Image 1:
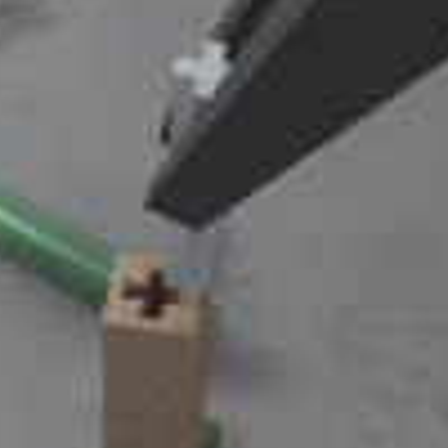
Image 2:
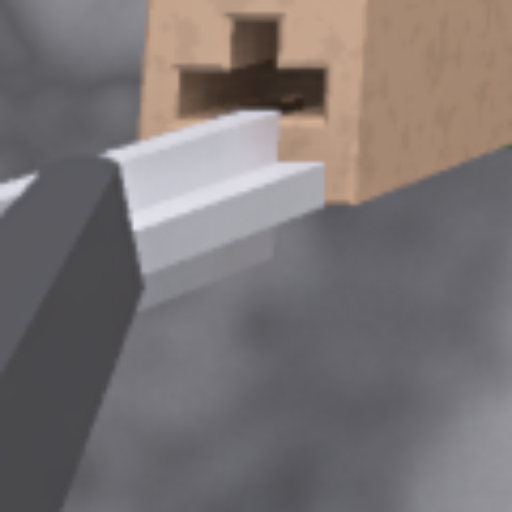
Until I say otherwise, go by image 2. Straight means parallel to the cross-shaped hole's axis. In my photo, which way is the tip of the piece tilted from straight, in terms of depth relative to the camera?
Toward the camera

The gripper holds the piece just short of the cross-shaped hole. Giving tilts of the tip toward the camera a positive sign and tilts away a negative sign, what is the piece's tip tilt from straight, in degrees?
+7°

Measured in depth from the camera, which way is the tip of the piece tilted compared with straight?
Toward the camera

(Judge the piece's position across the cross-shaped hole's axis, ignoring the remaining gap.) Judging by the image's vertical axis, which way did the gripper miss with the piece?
Down
